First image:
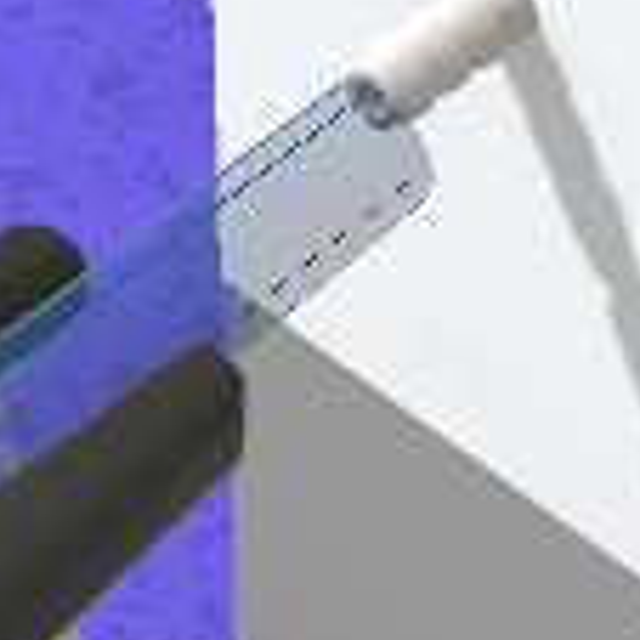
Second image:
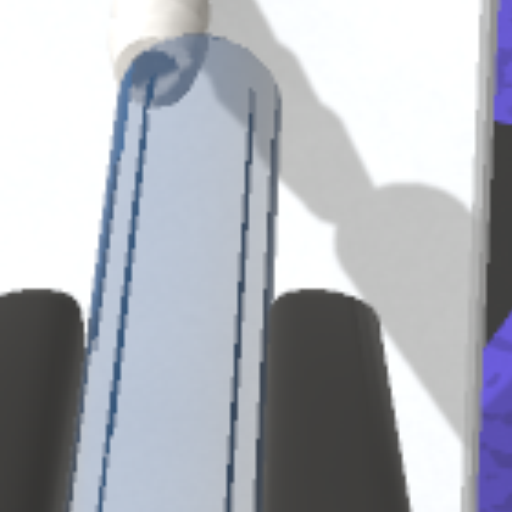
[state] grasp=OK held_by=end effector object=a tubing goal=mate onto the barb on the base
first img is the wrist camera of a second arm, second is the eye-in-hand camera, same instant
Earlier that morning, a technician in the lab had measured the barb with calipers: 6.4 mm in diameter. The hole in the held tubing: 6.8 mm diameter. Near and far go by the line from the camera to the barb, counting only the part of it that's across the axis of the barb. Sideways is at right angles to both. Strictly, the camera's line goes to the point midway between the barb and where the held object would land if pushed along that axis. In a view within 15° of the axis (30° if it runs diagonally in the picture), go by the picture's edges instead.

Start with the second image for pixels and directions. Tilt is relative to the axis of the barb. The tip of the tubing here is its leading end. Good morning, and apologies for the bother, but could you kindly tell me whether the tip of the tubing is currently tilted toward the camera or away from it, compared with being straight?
Toward

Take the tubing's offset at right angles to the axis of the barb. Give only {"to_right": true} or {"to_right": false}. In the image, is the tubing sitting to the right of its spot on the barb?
{"to_right": true}
